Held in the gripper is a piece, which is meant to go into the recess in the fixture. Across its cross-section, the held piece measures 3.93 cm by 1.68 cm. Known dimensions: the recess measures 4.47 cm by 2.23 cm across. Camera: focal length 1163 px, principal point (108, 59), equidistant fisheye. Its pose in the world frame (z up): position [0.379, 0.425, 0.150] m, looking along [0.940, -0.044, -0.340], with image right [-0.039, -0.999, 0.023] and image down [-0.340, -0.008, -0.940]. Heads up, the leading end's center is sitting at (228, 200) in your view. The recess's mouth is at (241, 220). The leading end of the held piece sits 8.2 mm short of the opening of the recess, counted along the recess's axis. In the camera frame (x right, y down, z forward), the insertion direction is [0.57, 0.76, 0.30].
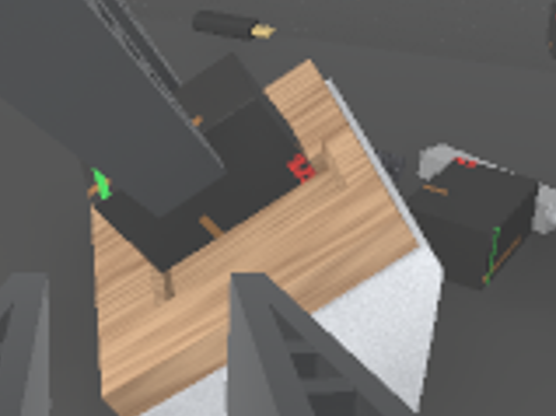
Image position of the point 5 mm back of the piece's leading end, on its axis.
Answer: (216, 187)

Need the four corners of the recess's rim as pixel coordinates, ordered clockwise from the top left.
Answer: (154, 248), (316, 145), (338, 188), (162, 298)

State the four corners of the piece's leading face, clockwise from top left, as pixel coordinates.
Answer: (145, 224), (292, 127), (317, 175), (162, 275)

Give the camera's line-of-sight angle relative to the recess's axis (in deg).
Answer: 62°

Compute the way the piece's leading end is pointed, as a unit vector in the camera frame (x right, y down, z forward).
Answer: [0.56, 0.63, 0.54]

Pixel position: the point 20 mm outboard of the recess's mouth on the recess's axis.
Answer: (192, 154)

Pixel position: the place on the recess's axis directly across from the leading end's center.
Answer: (222, 194)

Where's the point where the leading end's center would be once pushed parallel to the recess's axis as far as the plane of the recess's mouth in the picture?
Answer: (248, 227)

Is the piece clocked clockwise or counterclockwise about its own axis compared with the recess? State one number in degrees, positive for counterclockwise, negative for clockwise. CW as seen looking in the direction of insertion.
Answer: -1

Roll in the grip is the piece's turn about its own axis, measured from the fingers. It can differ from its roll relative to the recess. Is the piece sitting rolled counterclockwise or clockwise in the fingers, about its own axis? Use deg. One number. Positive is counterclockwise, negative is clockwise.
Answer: -1

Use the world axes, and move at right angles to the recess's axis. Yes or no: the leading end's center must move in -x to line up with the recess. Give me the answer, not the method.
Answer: No

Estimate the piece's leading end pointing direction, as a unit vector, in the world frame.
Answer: [0.28, -0.58, -0.76]

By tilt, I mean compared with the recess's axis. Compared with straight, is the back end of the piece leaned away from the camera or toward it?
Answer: Toward the camera

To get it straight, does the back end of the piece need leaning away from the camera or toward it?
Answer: Away from the camera

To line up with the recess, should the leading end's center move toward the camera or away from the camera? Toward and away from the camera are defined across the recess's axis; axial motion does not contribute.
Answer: Away

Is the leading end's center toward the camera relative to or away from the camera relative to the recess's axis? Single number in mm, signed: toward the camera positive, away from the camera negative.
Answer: 4.6
